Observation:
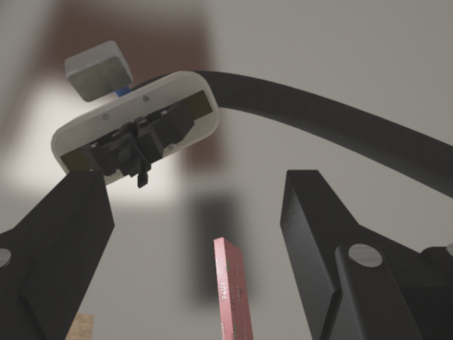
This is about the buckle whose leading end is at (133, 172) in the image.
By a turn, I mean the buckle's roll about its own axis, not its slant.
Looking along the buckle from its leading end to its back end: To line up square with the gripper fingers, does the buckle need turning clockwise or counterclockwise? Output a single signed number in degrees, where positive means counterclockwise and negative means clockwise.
-6.2
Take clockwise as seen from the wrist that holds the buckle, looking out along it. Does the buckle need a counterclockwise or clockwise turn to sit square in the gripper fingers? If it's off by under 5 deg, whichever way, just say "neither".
Counterclockwise
